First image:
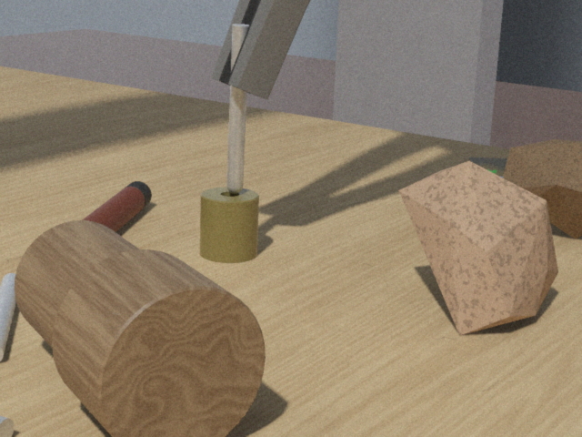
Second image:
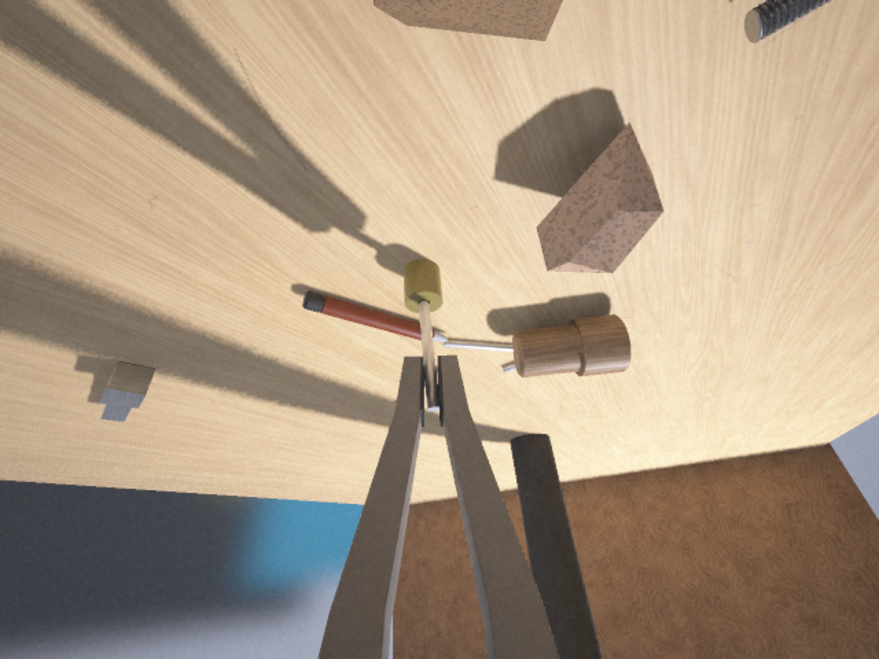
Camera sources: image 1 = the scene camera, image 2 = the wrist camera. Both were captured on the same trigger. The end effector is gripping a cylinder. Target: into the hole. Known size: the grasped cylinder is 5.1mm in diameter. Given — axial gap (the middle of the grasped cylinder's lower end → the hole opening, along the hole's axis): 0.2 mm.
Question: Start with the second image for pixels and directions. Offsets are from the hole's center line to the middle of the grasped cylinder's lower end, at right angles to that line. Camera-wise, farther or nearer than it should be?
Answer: Nearer

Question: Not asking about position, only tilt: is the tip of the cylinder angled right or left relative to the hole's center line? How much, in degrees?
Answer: left, 2°

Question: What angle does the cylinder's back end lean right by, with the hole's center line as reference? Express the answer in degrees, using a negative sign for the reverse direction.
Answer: 2
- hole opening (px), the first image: [230, 194]
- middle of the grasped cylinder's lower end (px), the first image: [234, 193]
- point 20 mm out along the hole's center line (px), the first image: [231, 130]
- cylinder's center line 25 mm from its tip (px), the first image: [237, 114]
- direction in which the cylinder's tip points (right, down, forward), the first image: [-0.05, 0.95, 0.31]
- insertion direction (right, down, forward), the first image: [-0.04, 0.96, 0.28]
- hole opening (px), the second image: [423, 303]
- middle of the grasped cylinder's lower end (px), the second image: [423, 301]
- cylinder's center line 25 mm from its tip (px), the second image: [428, 348]
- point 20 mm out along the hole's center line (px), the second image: [425, 340]
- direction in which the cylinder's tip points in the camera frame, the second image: [-0.10, -0.85, 0.52]
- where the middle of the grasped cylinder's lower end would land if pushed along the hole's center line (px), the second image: [423, 301]
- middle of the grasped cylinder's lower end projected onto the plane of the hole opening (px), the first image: [234, 193]

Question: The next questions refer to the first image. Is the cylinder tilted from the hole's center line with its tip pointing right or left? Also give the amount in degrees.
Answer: left, 1°
